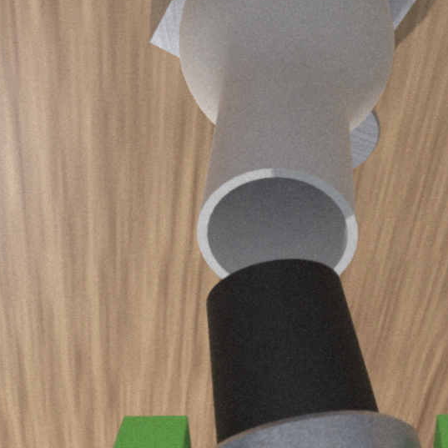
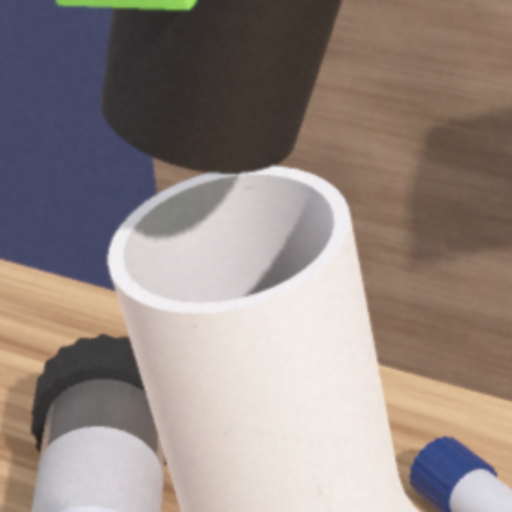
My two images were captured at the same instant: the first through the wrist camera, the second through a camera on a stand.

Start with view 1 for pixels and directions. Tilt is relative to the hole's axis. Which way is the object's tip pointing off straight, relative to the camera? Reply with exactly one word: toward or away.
toward
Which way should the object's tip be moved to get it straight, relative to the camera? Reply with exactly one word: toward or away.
away
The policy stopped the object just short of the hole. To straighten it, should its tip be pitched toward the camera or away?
Its tip should be pitched away from the camera.
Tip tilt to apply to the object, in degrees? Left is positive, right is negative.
-12°
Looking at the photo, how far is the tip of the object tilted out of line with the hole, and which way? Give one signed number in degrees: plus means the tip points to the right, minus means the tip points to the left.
-12°
